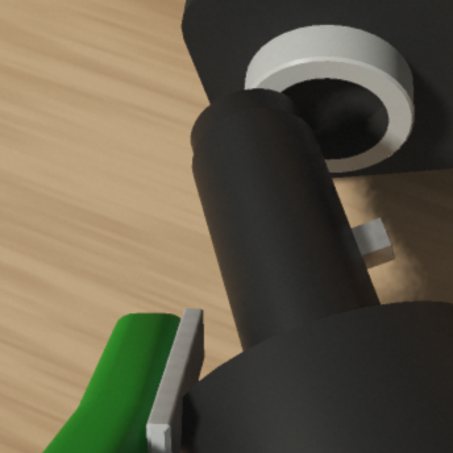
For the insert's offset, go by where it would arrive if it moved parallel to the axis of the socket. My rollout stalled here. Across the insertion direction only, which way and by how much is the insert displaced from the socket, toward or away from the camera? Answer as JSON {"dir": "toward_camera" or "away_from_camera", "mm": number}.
{"dir": "toward_camera", "mm": 3}

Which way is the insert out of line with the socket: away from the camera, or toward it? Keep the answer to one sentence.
It is out of line toward the camera.

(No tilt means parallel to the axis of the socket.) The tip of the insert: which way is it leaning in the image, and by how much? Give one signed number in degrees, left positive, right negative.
20°

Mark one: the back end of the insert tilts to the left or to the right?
right

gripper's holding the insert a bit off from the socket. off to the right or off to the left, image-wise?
to the left

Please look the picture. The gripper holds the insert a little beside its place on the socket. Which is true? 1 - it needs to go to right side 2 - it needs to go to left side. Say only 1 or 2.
1

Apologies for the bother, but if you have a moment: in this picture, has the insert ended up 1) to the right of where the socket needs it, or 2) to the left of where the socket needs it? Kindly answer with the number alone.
2
